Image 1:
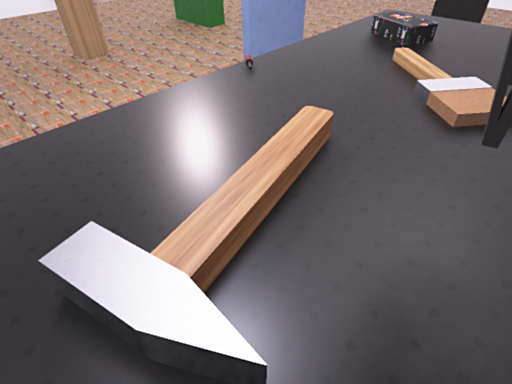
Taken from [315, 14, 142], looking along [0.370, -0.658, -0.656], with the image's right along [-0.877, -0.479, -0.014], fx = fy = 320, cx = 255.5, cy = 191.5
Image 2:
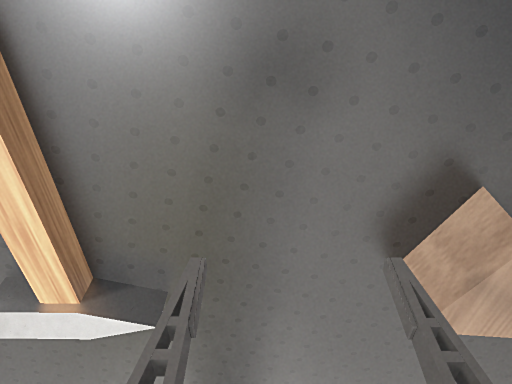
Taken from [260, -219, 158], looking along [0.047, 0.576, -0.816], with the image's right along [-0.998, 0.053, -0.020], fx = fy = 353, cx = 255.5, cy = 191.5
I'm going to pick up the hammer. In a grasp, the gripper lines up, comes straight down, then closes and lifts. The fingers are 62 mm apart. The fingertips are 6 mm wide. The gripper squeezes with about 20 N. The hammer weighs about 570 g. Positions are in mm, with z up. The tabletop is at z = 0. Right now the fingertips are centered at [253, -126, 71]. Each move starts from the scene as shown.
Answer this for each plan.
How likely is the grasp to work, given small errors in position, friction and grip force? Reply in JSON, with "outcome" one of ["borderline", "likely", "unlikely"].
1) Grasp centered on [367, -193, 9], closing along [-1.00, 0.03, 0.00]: {"outcome": "unlikely"}
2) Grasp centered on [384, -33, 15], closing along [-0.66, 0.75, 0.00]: {"outcome": "unlikely"}
